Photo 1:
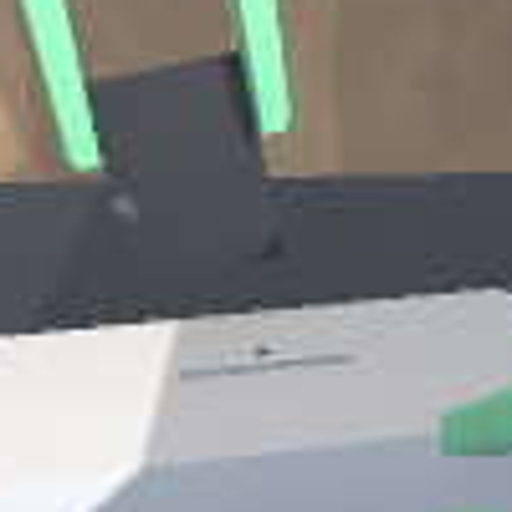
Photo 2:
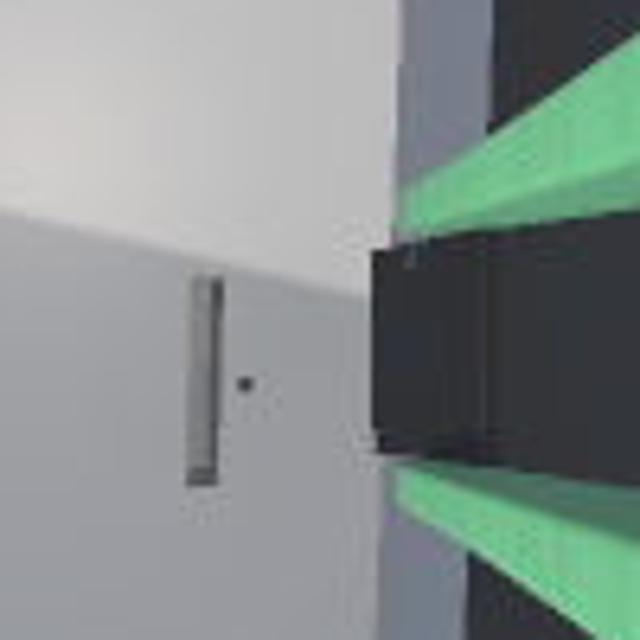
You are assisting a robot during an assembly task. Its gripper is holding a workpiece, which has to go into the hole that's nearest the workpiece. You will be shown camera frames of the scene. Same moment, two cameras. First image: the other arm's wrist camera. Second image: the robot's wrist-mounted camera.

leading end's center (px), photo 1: [210, 271]
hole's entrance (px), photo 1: [267, 365]
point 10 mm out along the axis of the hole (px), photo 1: [264, 302]
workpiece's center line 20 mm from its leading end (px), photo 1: [179, 146]
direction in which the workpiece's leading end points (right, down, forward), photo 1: [0.18, 0.92, 0.35]
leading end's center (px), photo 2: [380, 352]
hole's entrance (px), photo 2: [205, 383]
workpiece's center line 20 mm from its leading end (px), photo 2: [444, 349]
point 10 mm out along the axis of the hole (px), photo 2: [214, 396]
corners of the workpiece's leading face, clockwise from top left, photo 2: [372, 251], [388, 251], [388, 452], [372, 453]
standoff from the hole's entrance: 9 mm
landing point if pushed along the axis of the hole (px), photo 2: [365, 343]
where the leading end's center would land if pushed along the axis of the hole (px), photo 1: [213, 322]

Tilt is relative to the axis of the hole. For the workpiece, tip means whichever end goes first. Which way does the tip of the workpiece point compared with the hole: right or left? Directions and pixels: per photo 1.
Right

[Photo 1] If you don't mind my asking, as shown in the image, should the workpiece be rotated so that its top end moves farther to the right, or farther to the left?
Its top end should move 9.2° farther to the right.

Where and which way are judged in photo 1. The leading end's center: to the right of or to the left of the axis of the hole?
left

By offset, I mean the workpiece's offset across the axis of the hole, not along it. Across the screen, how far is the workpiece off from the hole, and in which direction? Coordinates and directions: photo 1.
8 mm to the left

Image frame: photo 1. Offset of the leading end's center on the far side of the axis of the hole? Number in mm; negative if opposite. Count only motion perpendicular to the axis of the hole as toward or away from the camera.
+19

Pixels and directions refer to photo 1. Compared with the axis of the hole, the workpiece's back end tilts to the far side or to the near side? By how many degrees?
6.3° to the far side

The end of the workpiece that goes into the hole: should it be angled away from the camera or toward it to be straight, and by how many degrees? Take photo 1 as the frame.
Away from the camera, 6.3°
